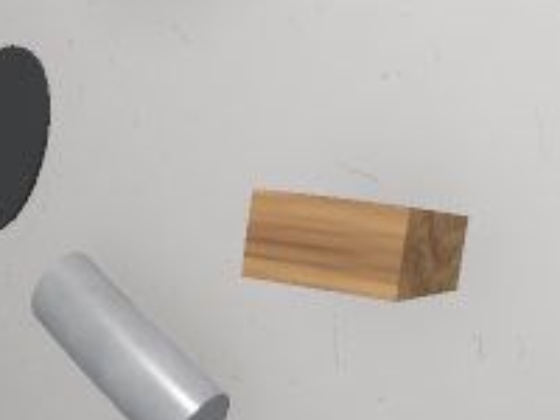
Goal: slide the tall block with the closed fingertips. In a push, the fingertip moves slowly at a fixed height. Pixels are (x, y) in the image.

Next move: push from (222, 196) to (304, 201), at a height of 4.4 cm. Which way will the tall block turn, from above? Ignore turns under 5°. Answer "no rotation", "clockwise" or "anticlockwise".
clockwise
